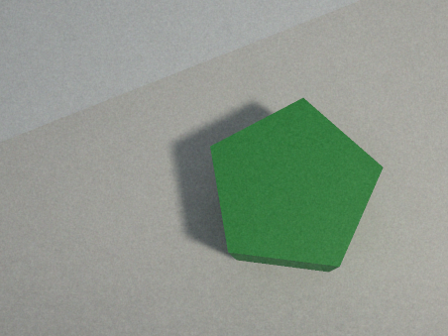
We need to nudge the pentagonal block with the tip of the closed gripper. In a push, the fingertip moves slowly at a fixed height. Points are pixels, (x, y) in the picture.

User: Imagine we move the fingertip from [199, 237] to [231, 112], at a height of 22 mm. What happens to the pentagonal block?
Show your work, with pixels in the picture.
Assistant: In the picture, it goes mostly up.
The center of mass is at [291, 194].
The push's line passes left of the center of mass.
Pushing up, left of the center of mass, turns it clockwise.
Answer: It slides, and turns clockwise by about 20° (seen from above).
